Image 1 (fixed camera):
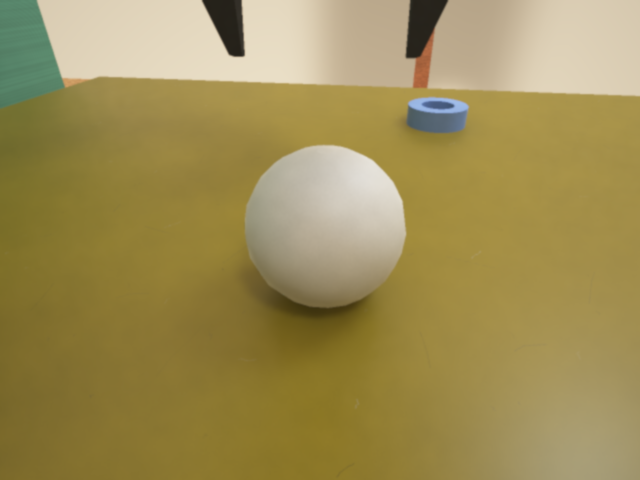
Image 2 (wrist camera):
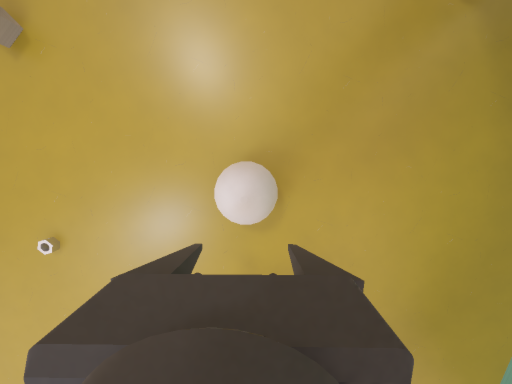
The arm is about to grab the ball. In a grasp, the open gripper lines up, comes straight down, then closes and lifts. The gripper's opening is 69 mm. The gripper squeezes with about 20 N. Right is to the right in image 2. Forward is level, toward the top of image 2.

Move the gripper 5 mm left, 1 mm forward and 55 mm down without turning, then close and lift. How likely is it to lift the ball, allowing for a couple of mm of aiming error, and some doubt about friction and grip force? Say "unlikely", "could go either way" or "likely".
unlikely
